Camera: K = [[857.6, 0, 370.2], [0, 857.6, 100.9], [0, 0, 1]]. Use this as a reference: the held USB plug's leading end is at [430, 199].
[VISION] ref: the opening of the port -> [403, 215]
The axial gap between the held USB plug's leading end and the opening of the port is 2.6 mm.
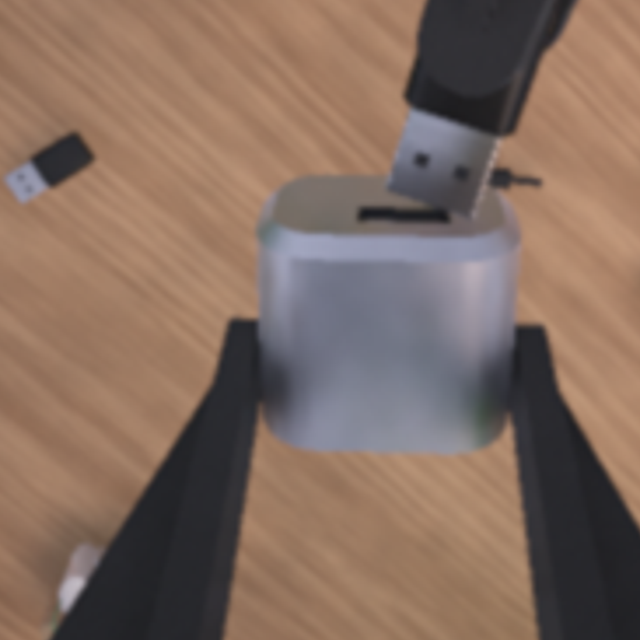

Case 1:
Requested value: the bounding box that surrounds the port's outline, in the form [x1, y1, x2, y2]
[356, 206, 451, 224]

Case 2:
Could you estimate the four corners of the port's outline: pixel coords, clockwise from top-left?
[358, 206], [449, 208], [451, 224], [356, 222]

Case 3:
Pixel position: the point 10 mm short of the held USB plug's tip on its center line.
[453, 130]

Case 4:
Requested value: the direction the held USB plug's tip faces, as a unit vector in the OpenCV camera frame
[-0.27, 0.91, 0.30]

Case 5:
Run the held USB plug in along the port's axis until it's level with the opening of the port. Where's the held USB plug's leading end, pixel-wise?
[429, 217]

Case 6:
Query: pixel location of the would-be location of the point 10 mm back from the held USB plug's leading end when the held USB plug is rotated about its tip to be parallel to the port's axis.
[432, 127]

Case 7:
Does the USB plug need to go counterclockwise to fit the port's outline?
Yes

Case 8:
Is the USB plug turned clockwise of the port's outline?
Yes.

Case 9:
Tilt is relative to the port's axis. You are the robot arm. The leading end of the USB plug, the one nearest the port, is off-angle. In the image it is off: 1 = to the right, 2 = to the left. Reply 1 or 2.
2

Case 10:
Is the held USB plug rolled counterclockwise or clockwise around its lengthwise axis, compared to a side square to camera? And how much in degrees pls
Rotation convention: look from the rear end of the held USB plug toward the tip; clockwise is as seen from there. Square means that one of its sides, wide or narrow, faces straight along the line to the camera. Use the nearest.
counterclockwise, 1 deg

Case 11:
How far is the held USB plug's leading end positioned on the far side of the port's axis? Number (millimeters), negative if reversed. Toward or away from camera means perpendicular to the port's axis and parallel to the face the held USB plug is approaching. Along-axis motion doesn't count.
-0.5

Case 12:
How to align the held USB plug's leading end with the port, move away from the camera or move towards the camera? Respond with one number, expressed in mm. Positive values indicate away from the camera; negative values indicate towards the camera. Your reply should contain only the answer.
0.5

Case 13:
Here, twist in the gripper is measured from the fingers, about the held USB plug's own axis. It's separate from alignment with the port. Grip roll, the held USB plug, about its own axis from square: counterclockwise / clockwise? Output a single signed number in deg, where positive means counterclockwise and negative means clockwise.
16
